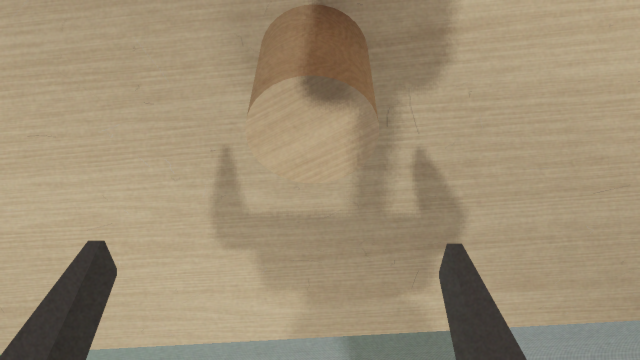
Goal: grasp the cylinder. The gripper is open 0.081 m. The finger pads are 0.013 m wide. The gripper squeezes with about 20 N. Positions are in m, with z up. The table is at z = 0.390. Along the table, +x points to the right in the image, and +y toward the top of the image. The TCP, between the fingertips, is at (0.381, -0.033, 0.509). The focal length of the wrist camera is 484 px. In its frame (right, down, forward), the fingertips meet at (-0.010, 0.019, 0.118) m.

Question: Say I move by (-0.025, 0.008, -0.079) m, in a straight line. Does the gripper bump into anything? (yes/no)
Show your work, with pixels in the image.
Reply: Path of the gripper's tip: (277, 256) to (220, 64)
Height above the table: 0.119 m to 0.040 m
After 0.067 m, a finger hits the cylinder at (356, 107).
Answer: yes
